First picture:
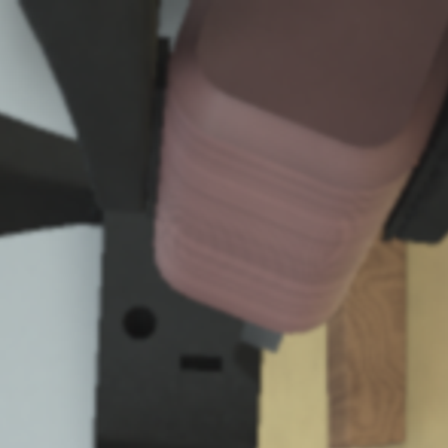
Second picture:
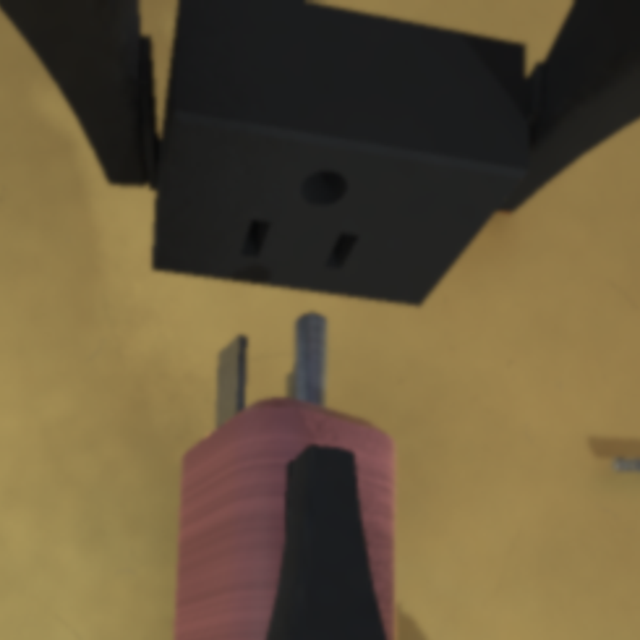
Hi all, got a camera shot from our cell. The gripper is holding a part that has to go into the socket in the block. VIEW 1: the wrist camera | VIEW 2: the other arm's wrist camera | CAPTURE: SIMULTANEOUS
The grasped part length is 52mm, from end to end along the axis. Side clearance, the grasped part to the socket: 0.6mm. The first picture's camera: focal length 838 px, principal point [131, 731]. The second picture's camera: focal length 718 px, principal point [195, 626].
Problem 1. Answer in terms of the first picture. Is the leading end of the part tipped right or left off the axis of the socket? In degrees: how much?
0 deg

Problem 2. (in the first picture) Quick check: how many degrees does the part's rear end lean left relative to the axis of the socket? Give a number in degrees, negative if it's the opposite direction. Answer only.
0

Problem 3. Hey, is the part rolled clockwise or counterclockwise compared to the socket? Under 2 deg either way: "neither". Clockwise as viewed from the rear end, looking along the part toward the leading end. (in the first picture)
clockwise

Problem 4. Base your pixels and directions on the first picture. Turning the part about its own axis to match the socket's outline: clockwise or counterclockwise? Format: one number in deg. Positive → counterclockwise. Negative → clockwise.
19

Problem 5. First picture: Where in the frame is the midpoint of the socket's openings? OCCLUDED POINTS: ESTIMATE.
[173, 324]

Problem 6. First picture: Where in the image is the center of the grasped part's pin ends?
[244, 294]

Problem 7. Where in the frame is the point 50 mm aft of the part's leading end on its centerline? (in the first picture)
[319, 43]

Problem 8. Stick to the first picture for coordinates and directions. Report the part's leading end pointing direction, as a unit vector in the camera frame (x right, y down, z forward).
[-0.02, -0.02, 1.00]

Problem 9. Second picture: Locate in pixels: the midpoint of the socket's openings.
[309, 220]

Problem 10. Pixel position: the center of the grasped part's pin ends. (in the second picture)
[287, 339]

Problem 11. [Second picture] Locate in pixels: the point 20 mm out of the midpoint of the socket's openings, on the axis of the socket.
[306, 357]

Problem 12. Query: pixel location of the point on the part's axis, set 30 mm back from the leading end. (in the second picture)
[282, 535]

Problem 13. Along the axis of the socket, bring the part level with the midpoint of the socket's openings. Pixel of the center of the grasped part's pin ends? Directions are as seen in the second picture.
[288, 269]

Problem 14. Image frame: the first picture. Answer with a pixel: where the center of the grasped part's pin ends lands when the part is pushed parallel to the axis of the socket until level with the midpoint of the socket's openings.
[234, 327]

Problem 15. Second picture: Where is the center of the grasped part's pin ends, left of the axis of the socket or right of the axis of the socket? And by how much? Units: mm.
left, 2.8 mm

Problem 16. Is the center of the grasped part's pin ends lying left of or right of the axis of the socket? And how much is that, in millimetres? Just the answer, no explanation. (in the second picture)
left, 2.8 mm
